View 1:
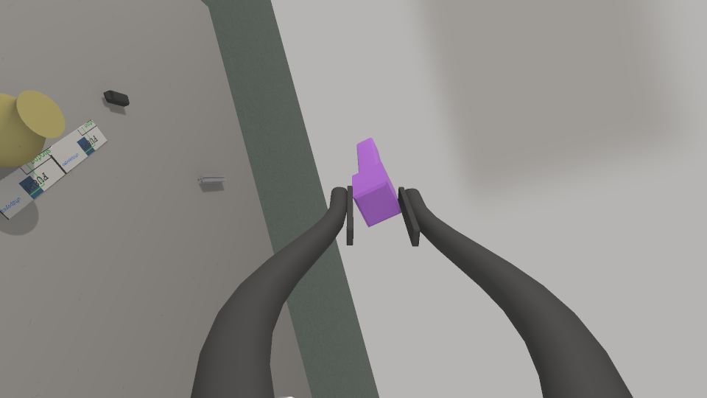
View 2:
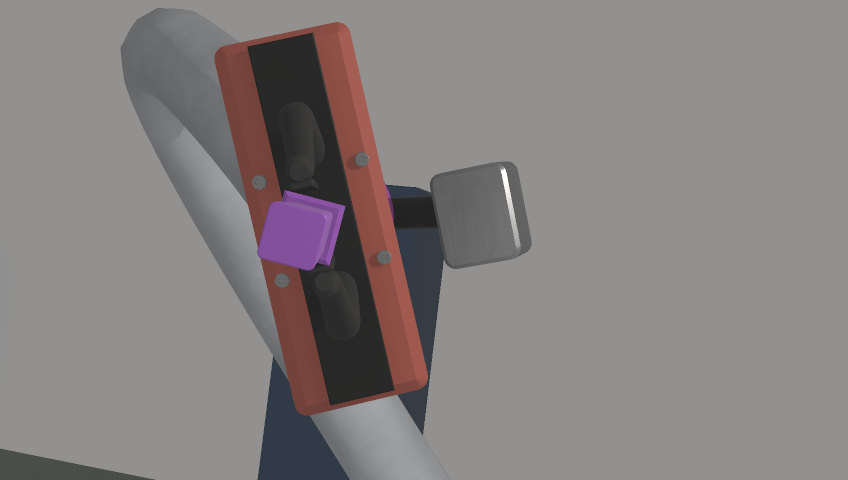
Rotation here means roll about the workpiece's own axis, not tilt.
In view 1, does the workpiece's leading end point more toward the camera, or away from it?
away

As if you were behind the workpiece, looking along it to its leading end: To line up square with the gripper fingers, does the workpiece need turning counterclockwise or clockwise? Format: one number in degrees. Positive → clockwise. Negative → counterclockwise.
+27.7

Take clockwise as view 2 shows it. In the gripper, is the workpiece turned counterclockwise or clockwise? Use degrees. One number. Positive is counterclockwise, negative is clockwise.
-27.7
